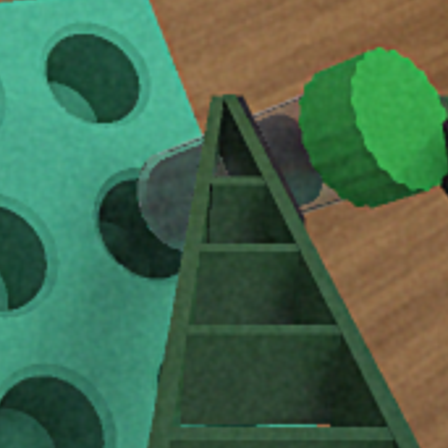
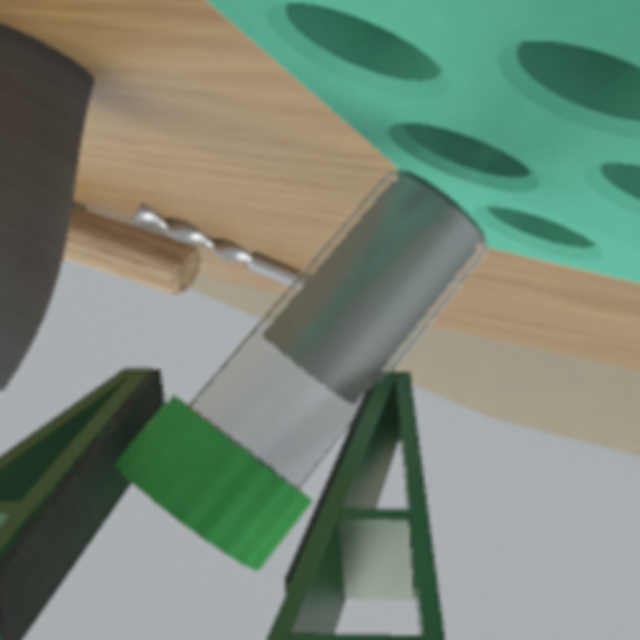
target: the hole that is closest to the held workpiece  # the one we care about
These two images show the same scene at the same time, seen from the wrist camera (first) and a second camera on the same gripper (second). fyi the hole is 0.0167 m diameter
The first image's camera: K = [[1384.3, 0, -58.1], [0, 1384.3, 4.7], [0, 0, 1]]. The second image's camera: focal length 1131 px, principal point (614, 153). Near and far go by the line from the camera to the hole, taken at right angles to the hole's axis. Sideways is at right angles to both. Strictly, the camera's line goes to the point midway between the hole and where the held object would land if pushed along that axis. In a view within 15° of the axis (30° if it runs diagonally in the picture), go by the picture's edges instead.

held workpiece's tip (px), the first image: (172, 202)
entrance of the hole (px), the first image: (151, 224)
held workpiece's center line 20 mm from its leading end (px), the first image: (267, 167)
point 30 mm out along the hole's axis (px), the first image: (240, 145)
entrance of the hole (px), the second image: (463, 158)
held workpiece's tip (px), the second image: (441, 207)
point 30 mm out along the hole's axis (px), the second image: (372, 395)
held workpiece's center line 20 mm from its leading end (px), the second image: (333, 338)
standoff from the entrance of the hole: 6 mm
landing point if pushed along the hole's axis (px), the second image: (459, 160)
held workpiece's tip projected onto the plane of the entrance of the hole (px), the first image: (155, 217)

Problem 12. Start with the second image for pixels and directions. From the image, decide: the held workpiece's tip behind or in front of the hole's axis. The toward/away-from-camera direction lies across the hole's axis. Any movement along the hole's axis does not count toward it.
behind

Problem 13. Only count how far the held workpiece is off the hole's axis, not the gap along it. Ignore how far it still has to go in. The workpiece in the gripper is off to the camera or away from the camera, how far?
Away from the camera, 1 mm.

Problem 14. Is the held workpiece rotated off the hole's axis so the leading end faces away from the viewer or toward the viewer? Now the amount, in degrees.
1° away

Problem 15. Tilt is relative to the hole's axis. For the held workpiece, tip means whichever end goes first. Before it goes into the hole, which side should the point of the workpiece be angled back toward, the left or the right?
It should be angled back toward the left.

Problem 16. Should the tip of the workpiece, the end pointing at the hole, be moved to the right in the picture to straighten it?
No

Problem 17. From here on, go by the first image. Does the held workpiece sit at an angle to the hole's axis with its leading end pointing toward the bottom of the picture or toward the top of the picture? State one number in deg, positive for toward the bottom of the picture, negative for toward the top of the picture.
-15

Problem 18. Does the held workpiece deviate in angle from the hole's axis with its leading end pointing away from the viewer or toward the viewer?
toward
